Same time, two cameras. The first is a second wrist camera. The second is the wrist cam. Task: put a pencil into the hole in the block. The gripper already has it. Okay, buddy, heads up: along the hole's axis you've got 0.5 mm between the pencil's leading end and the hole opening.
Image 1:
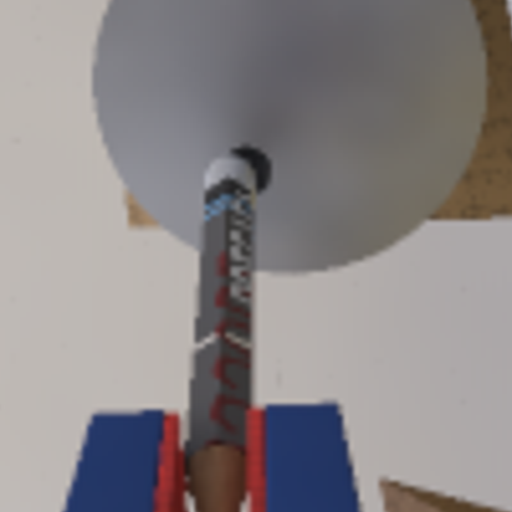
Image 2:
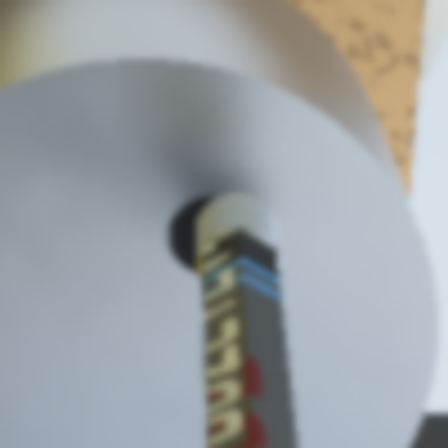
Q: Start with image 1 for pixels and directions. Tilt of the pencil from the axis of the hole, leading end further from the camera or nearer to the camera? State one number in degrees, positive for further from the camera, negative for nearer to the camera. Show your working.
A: If it were straight, the pencil would be seen about 17° from end-on
It's seen about 21° from end-on
Its rear end leans 21 - 17 = 4° further from the camera, so its leading end points nearer to the camera
Answer: -4
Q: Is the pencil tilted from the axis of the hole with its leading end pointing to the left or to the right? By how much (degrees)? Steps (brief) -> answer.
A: Leading end at (230, 177)
50 mm back along its center line: (226, 288)
If it were straight, that would be at (203, 267)
The difference has a component of 27.4 px to the right
At about 6.32 px/mm, that's 27.4 / 6.32 = 4.3 mm
Its rear end leans asin(4.3 / 50) = 5° that way, so its leading end points to the left
Answer: 5 degrees left
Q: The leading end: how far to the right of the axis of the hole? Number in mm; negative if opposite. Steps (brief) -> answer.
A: Leading end at (230, 177), hole at (246, 171)
Gap along the axis ≈ 0.5 mm
Pushed straight in, it lands at (230, 176)
Its miss has a component of 14.0 px to the left
Scale that way ≈ 5.17 px/mm
Offset = 14.0 / 5.17 = 2.7 mm
Answer: -2.7
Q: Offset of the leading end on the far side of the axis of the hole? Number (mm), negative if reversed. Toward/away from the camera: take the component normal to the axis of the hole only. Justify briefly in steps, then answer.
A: Image 1: leading end at (230, 177), hole at (246, 171)
Image 2: leading end at (236, 229), hole at (209, 235)
Let g be the gap along the axis, d the offset away from image 1's camera, and s the offset to the right in image 1
s ≈ -2.7 mm
In image 1 it looks 1.9 mm out along the axis: 0.29 g + 0.96 d + 0.02 s = 1.9
In image 2 it looks -0.1 mm out along the axis: 0.43 g - 0.8 d - 0.43 s = -0.1
Solving: g = 0.5 mm, d = 1.9 mm
Answer: 1.9
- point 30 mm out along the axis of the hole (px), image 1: (233, 220)
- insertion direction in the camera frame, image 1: [0.09, -0.33, 0.94]
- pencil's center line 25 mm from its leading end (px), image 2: (242, 313)
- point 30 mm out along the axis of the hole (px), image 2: (231, 358)
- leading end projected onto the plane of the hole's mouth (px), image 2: (236, 227)
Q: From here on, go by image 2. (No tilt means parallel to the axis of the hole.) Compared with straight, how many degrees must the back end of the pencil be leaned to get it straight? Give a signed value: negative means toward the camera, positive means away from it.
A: +5°
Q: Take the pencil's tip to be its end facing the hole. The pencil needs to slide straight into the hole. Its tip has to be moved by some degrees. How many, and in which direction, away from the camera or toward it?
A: 5 degrees, toward the camera.
